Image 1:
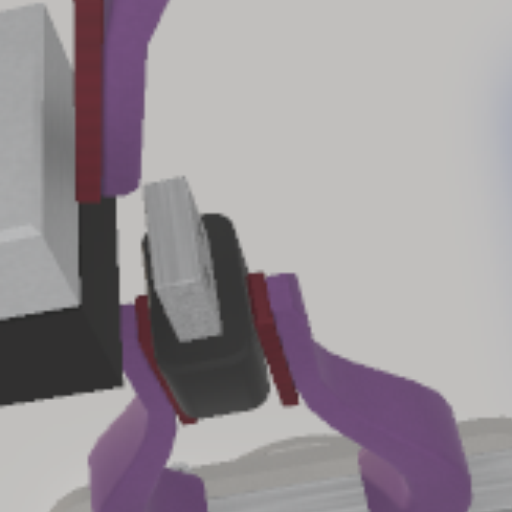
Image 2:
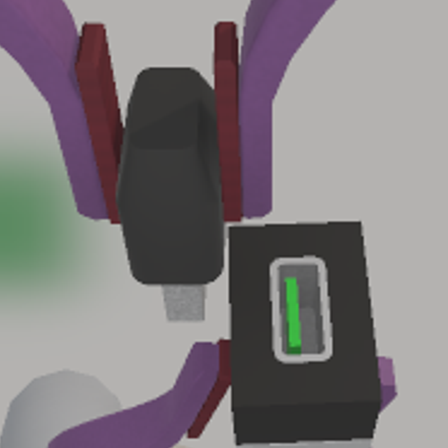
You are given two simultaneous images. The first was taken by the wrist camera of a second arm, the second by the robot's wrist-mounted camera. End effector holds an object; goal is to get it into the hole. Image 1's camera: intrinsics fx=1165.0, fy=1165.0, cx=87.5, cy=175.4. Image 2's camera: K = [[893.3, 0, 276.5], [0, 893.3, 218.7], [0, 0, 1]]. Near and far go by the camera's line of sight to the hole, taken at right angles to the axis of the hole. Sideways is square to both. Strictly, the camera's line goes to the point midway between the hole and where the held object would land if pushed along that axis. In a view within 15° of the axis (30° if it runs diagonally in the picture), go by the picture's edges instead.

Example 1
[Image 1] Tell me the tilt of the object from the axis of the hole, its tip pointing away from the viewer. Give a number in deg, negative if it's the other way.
-5
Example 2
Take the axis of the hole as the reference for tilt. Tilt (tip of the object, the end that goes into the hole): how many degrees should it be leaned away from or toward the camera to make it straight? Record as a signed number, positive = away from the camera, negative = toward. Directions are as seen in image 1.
5°
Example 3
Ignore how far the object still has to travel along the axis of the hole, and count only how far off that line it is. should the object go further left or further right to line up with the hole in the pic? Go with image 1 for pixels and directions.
further left
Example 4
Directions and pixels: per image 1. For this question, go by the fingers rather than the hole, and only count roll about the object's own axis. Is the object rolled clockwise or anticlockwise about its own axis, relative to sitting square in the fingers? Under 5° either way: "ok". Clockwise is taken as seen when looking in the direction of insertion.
ok
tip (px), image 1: (169, 229)
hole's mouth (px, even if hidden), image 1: (30, 285)
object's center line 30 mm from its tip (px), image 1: (223, 359)
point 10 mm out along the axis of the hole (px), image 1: (60, 338)
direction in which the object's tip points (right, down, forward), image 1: [-0.27, -0.54, -0.80]
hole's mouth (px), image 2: (300, 307)
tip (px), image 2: (188, 281)
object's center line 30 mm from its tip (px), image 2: (166, 110)
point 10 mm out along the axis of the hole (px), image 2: (302, 266)
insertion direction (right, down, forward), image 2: [0.00, 0.55, 0.83]
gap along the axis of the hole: 0.6 mm
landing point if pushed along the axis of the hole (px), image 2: (188, 284)
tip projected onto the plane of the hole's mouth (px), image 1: (168, 226)
